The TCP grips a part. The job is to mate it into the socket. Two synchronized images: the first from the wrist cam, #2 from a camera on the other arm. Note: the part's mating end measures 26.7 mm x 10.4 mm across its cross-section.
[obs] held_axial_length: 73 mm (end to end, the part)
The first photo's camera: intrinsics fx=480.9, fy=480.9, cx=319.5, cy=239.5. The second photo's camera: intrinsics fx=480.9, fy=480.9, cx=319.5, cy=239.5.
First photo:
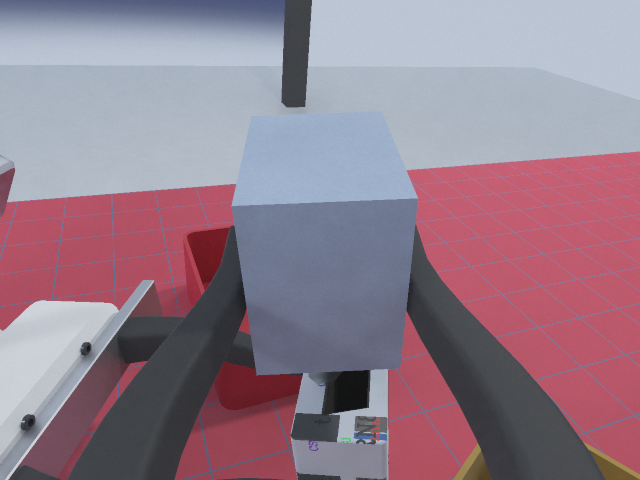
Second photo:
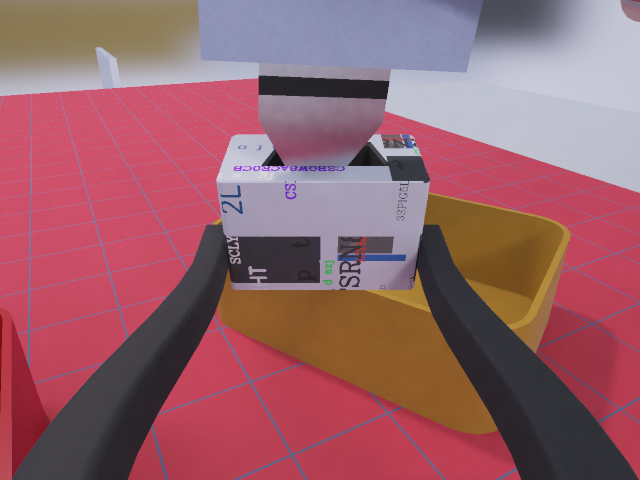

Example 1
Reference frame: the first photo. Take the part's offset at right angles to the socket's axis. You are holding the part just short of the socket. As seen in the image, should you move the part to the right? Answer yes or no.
Yes
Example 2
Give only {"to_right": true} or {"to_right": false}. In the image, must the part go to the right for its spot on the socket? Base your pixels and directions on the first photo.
{"to_right": true}
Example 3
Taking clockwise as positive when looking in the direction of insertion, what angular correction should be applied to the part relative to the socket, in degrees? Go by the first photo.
9°
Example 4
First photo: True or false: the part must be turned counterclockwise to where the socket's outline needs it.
False
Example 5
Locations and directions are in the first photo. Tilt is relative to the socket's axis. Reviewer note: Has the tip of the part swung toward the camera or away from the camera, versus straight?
The tip has swung 5° away from the camera.
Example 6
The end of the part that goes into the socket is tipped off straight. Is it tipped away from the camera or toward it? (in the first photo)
away
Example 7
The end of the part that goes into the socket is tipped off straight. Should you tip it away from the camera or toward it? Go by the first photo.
toward
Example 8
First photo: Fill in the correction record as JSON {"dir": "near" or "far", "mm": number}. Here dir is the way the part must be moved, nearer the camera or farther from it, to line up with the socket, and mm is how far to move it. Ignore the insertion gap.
{"dir": "near", "mm": 3.8}
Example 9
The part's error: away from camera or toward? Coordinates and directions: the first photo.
Away from the camera.
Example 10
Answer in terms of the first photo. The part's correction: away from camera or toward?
Toward the camera.
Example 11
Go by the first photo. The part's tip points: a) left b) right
a
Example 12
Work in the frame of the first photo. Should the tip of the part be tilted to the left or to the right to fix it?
The tip should be tilted to the right.
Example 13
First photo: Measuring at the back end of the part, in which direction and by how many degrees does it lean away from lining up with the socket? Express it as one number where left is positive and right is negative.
-3°
